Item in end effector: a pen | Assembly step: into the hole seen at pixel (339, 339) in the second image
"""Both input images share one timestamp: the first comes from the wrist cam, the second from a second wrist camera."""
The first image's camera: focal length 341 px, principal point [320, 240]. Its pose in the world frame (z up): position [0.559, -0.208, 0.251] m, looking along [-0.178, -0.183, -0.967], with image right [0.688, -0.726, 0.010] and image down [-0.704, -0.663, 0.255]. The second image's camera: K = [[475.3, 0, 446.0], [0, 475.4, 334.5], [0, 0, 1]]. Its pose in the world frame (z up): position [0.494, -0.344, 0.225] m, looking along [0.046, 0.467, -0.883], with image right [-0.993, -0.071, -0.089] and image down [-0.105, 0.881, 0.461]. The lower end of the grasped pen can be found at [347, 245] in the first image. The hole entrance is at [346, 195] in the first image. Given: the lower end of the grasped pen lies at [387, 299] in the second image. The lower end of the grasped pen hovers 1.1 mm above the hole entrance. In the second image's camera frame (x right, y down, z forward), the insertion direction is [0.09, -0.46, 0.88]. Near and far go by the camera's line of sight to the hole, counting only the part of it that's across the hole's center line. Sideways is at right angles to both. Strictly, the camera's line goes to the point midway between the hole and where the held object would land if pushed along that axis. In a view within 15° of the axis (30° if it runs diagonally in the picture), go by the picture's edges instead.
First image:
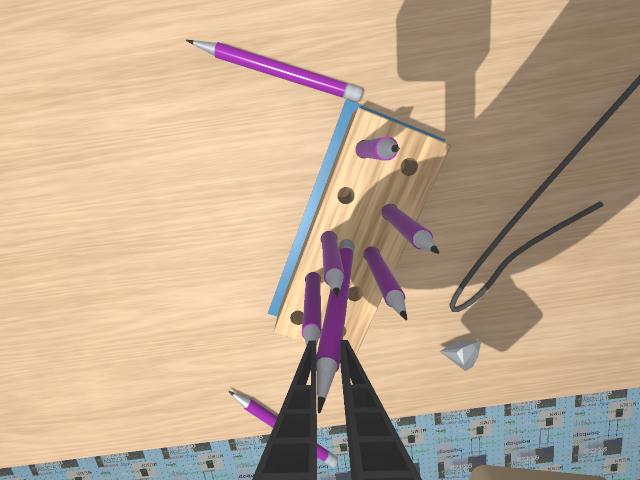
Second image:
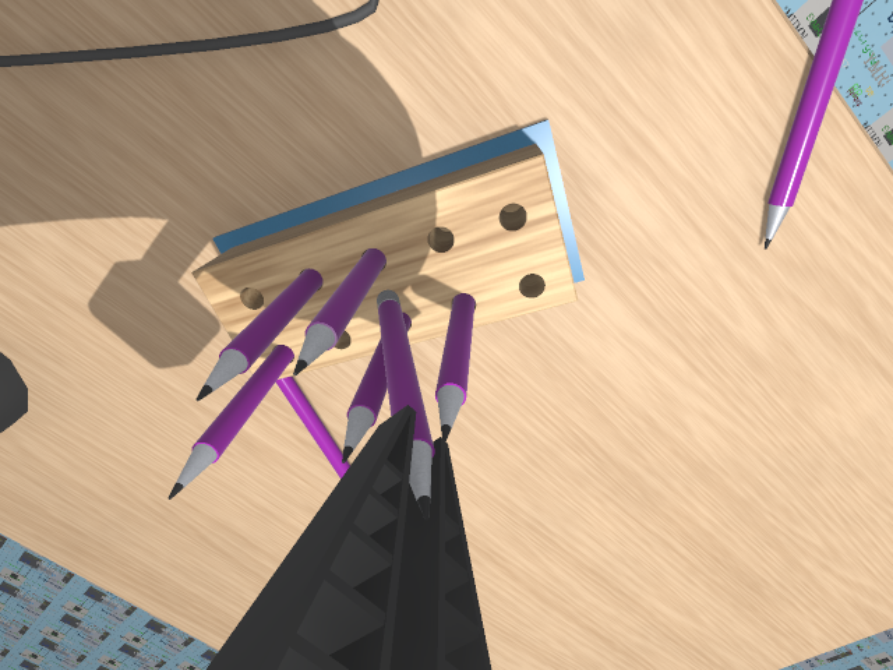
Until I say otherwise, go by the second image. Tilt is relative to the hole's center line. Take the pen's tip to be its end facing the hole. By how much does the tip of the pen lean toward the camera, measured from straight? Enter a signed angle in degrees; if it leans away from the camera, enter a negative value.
-9°
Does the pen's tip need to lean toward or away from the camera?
It needs to lean toward the camera.
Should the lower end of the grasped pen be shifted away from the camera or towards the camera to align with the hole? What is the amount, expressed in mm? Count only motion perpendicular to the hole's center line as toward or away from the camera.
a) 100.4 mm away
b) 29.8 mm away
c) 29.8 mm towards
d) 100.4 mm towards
b
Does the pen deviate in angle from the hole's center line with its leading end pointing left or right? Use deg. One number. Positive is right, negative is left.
-13
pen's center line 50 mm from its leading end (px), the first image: [339, 290]
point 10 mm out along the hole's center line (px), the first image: [347, 197]
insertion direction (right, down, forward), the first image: [-0.01, -0.25, 0.97]
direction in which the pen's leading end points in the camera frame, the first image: [0.15, -0.45, 0.88]
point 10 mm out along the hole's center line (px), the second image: [332, 349]
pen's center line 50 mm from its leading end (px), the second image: [398, 356]
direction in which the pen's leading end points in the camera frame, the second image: [-0.18, -0.44, 0.88]
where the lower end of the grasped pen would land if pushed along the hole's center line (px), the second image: [388, 298]
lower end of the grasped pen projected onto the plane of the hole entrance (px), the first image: [346, 244]
